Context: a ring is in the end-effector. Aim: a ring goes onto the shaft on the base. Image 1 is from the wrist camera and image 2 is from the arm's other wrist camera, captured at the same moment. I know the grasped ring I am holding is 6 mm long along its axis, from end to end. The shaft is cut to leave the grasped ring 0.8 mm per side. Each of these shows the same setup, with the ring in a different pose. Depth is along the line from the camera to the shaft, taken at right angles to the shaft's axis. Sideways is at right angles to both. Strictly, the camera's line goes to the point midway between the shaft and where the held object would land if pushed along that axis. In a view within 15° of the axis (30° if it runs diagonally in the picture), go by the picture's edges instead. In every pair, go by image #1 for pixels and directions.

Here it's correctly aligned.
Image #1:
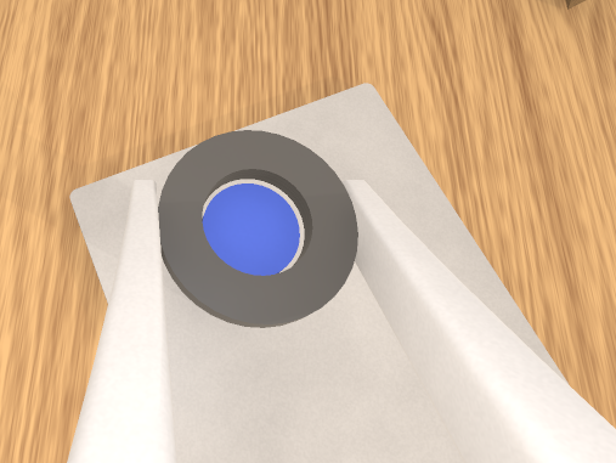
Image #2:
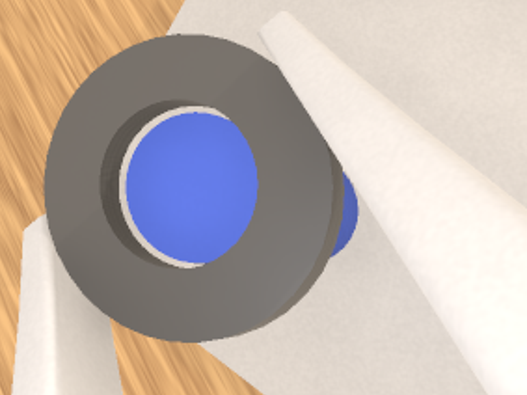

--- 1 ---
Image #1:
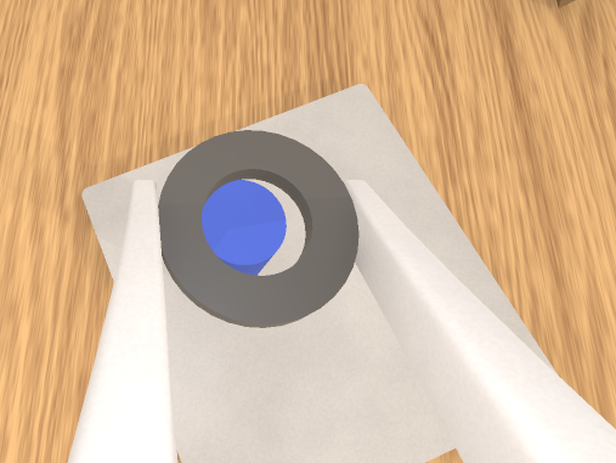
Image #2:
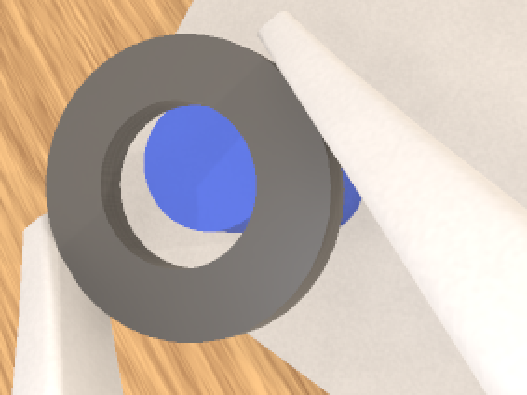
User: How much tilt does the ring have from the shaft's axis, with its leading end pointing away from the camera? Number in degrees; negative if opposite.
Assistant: 0.0
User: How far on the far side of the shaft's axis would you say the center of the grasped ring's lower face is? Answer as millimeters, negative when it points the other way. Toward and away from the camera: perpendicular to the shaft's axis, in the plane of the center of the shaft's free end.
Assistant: -4.6

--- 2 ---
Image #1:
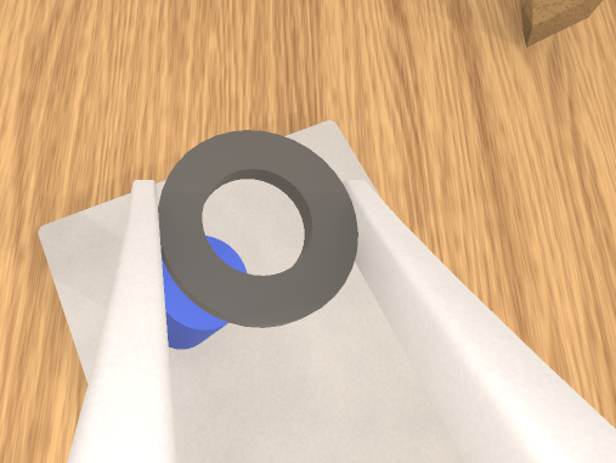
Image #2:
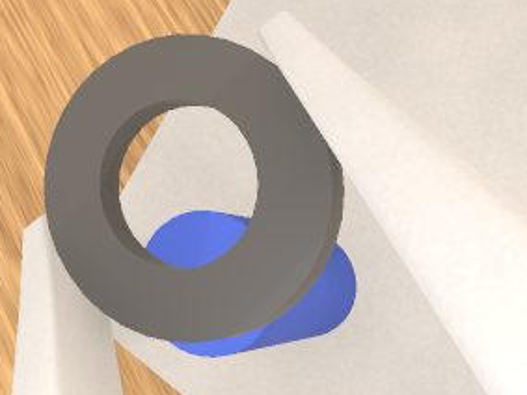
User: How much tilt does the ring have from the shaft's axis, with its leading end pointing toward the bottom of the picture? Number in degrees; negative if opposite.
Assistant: 0.0
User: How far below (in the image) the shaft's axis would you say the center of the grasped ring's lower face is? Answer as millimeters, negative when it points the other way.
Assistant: -9.3

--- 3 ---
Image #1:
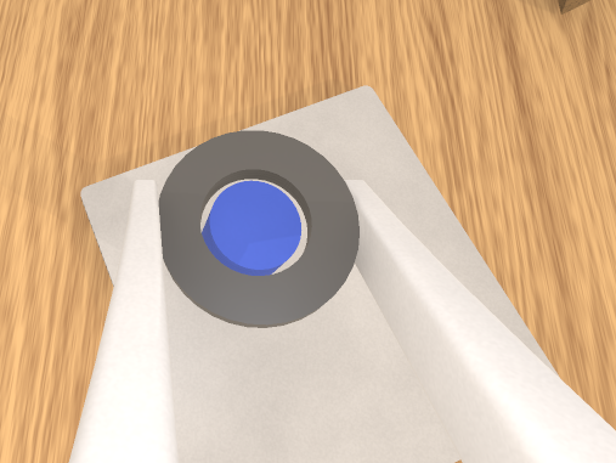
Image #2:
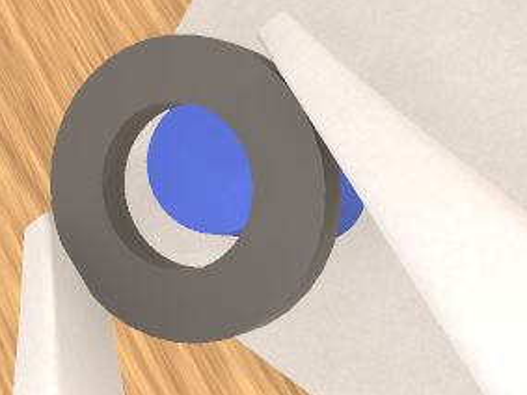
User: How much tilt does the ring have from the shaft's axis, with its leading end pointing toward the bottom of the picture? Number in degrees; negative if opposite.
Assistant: -0.2
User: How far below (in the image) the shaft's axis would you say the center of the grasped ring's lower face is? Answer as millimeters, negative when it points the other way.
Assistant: +3.2

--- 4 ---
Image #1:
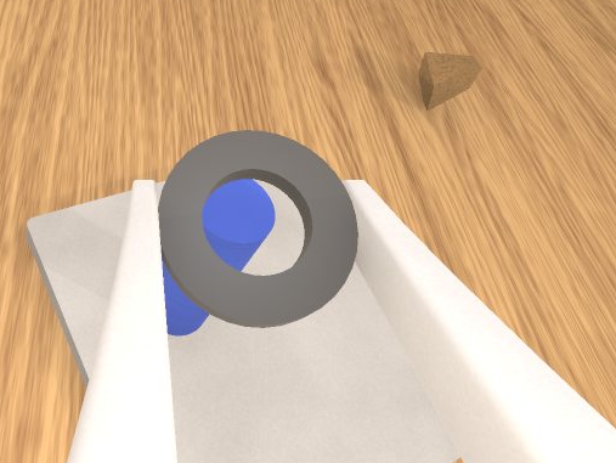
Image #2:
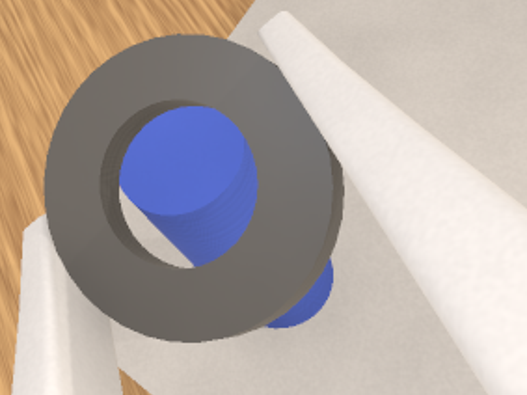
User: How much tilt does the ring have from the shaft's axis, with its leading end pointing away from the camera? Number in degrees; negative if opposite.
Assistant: +20.6
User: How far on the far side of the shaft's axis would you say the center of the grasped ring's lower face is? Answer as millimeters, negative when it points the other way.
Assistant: -9.7

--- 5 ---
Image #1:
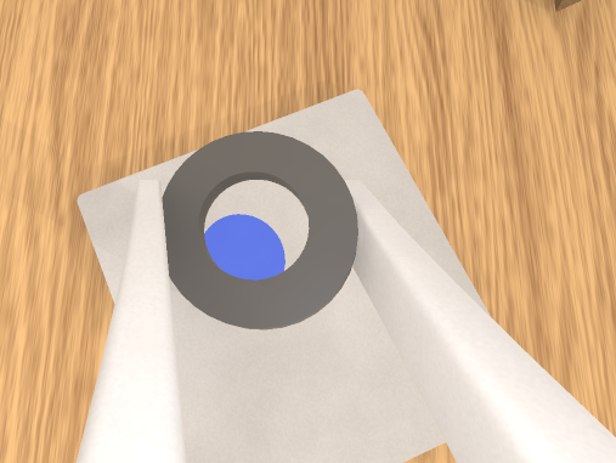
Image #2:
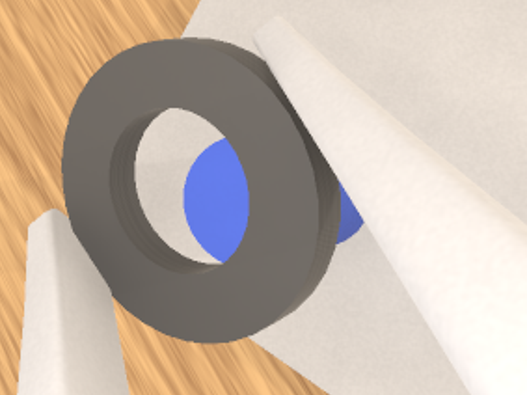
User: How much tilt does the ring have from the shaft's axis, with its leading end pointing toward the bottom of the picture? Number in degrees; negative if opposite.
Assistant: +2.5
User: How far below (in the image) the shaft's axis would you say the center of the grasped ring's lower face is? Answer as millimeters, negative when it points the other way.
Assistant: -3.7
